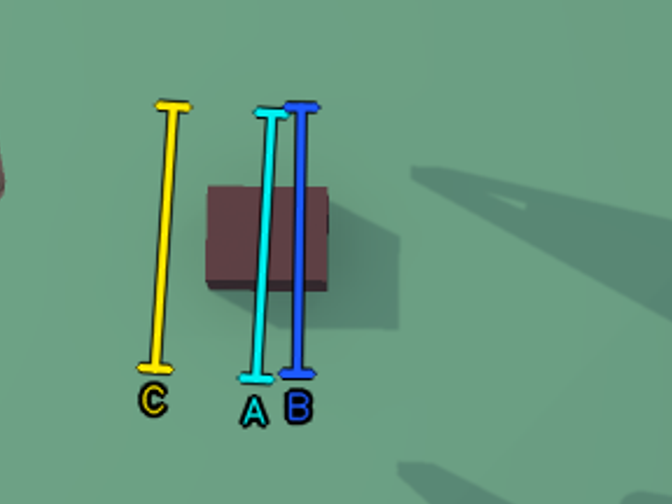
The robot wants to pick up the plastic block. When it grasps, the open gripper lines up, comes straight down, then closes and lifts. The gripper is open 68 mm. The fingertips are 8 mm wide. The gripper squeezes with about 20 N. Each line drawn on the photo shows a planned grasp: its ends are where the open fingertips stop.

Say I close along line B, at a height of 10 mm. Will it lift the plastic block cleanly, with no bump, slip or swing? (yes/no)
yes
